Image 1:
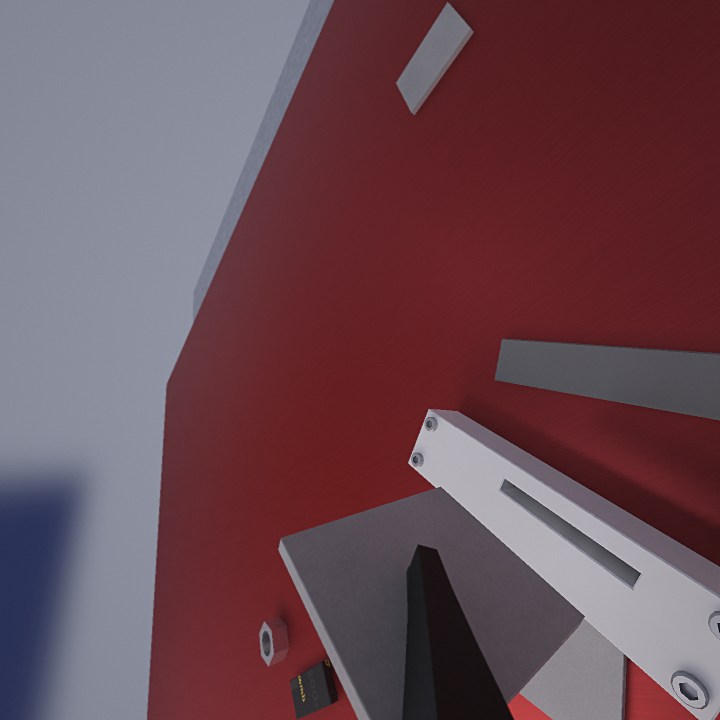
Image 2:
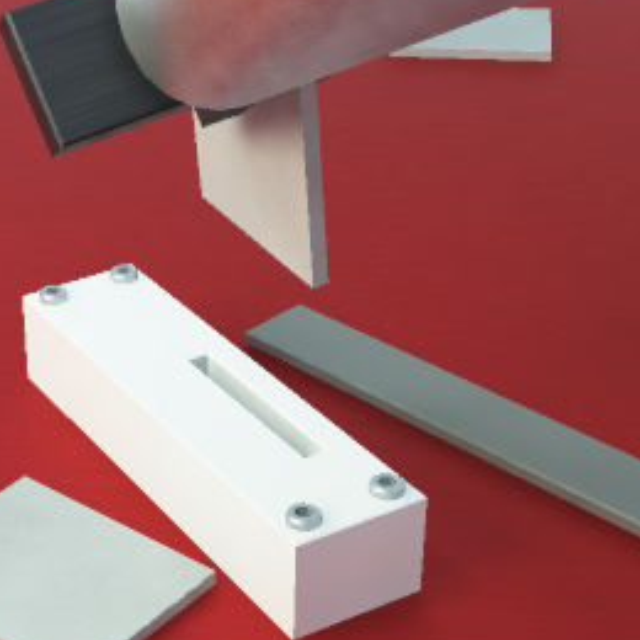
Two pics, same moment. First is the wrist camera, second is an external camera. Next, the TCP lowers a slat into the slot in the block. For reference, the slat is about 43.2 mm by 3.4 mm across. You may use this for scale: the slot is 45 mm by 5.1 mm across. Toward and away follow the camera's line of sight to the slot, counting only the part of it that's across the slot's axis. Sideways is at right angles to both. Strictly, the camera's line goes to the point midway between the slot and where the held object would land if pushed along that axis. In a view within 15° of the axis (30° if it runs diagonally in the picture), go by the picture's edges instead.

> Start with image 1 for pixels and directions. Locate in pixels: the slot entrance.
(558, 525)
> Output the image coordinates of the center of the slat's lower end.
(498, 544)
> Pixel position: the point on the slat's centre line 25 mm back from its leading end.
(435, 579)
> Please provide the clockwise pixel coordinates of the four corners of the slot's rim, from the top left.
(504, 478), (640, 573), (632, 588), (499, 489)
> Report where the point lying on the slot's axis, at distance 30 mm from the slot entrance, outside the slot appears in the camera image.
(512, 541)
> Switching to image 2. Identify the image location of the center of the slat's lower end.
(262, 238)
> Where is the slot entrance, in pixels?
(253, 401)
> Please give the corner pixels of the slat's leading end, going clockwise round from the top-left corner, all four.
(202, 197), (215, 191), (328, 283), (313, 289)
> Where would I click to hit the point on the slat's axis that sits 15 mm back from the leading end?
(256, 174)
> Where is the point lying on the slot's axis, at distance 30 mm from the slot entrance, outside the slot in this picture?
(255, 278)
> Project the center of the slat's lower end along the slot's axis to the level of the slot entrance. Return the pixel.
(259, 401)
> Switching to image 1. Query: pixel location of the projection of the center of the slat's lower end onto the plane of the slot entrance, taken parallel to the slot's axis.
(561, 523)
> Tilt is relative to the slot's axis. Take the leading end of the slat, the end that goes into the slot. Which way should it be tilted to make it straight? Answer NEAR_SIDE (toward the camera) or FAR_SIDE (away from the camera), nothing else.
FAR_SIDE
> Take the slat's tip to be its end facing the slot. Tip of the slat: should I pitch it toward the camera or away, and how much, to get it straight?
Away, 5°
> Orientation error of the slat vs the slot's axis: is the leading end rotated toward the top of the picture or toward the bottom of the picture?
Up
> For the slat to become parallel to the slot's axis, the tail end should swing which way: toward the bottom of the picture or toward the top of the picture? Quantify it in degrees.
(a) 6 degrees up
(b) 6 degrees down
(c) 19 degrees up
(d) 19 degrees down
a
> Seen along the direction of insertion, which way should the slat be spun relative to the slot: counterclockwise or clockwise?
It should be spun counterclockwise.
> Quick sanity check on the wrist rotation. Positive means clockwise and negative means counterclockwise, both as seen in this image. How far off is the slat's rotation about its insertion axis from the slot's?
3°
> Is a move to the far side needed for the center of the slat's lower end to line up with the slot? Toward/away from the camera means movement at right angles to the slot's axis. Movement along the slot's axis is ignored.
Yes
